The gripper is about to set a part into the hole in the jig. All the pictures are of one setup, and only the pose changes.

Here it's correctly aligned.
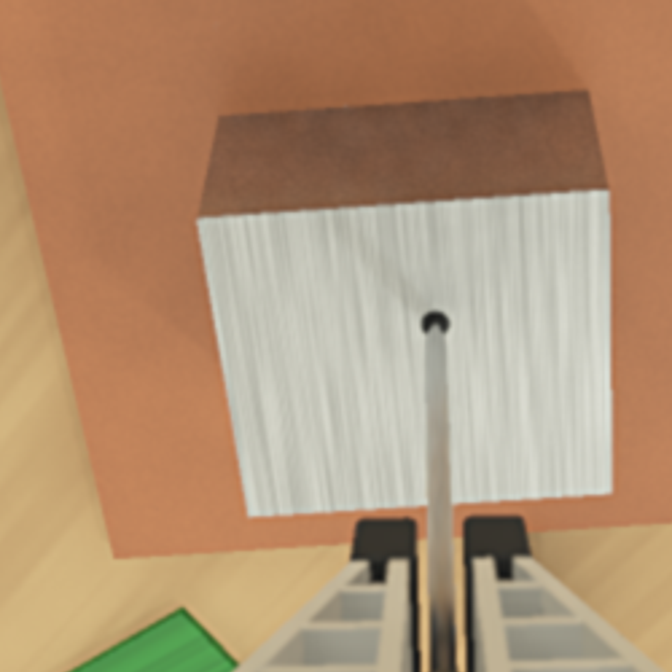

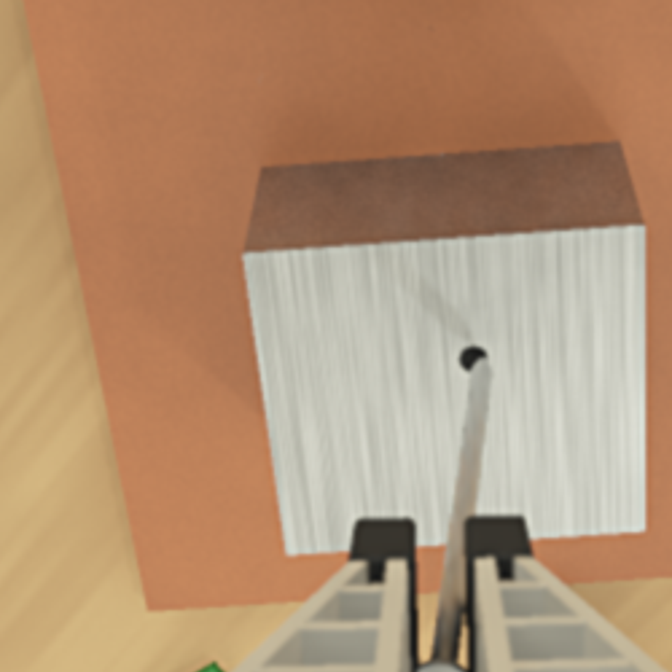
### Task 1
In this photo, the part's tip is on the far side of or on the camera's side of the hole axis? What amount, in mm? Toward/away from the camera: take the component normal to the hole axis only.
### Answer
1 mm to the camera's side
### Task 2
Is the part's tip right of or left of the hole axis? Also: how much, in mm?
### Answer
1 mm right
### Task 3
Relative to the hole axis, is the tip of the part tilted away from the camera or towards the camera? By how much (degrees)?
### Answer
1° away

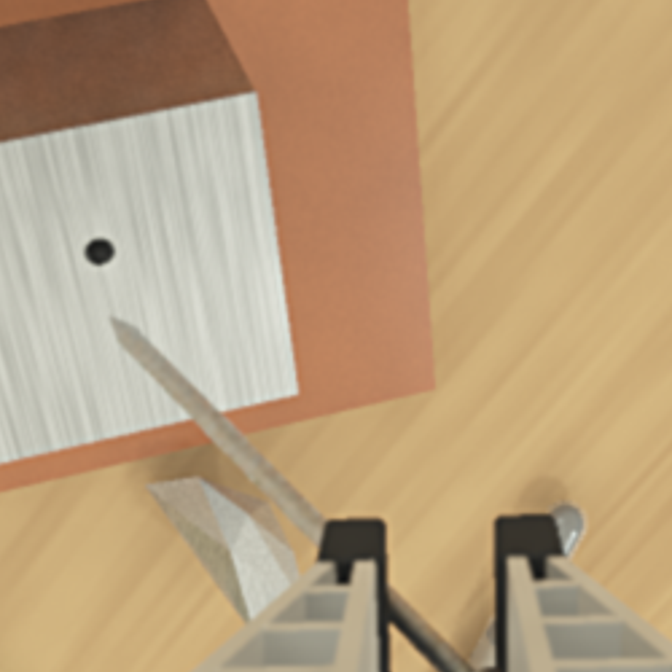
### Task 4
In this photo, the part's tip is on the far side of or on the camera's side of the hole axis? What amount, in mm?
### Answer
0 mm
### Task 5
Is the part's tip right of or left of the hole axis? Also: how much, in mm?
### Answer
1 mm left
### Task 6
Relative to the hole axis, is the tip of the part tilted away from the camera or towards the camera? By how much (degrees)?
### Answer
8° towards

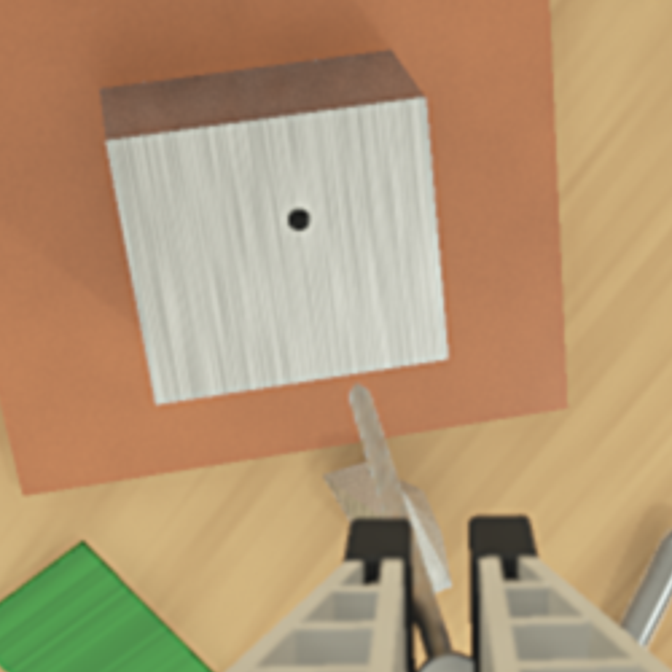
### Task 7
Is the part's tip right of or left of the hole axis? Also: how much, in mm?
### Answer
1 mm left
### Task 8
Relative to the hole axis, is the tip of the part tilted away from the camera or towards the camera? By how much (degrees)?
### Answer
1° away

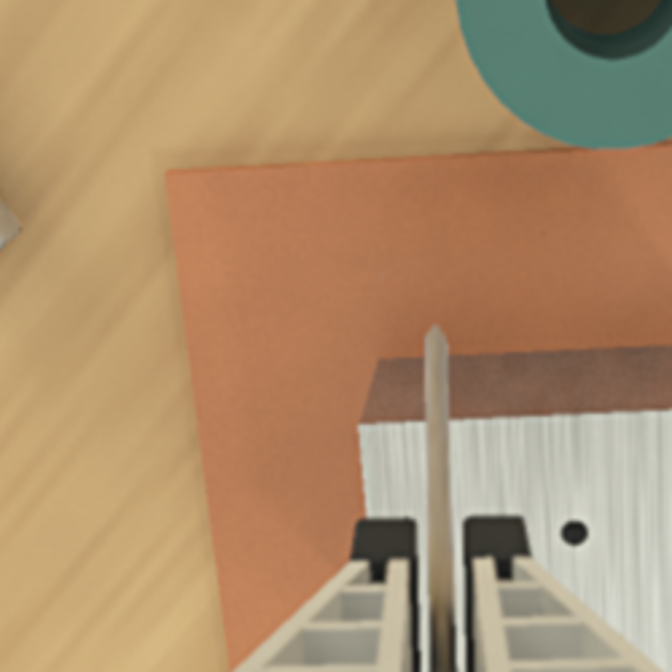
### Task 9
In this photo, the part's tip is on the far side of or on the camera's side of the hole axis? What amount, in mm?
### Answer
28 mm to the camera's side
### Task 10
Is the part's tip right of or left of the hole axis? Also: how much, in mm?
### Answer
20 mm left
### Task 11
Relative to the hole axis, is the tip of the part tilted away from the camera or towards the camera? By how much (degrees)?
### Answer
14° towards

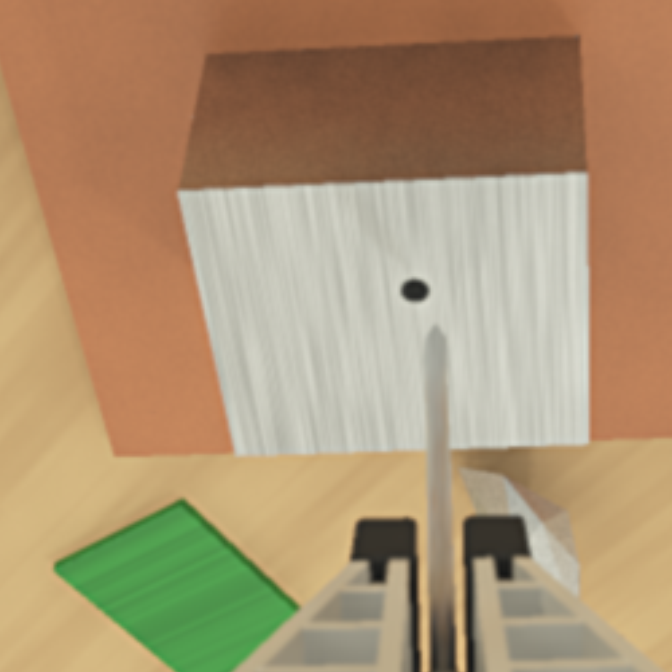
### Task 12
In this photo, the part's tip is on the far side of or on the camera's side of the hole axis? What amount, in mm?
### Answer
1 mm to the far side
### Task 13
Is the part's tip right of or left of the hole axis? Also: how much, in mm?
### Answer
3 mm right
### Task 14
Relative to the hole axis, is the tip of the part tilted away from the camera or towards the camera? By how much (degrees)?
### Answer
10° away

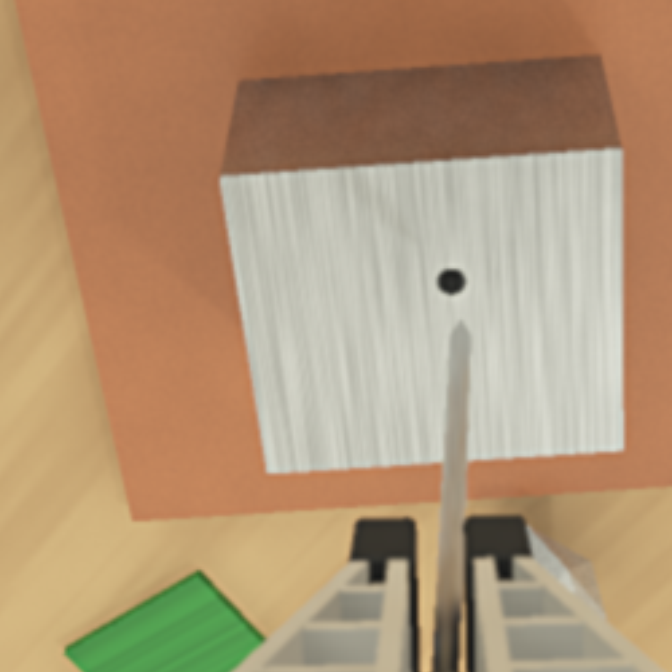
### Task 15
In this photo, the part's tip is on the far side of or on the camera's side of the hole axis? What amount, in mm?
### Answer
1 mm to the far side
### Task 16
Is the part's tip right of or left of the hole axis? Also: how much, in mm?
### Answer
1 mm right
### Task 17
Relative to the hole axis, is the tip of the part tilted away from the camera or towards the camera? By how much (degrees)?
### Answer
0°

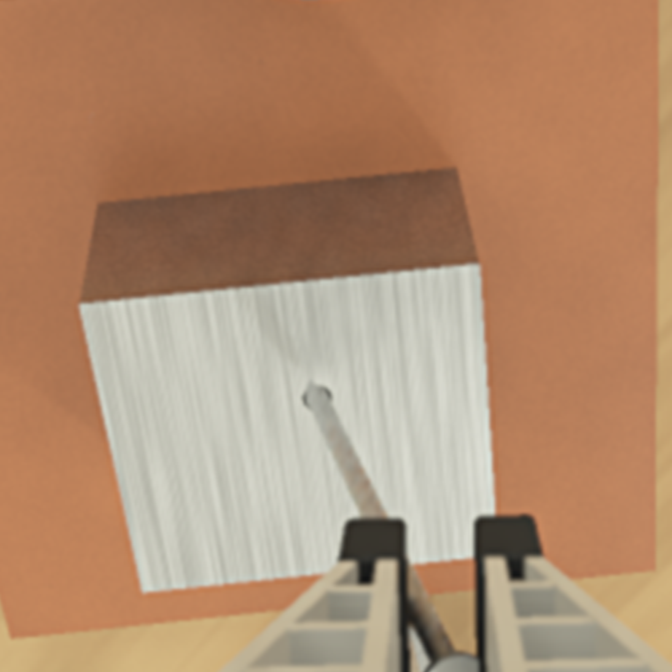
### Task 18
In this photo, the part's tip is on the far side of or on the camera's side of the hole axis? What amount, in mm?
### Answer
3 mm to the camera's side
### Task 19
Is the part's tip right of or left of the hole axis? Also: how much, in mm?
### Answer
1 mm left
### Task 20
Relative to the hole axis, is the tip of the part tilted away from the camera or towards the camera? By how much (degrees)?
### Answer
5° away
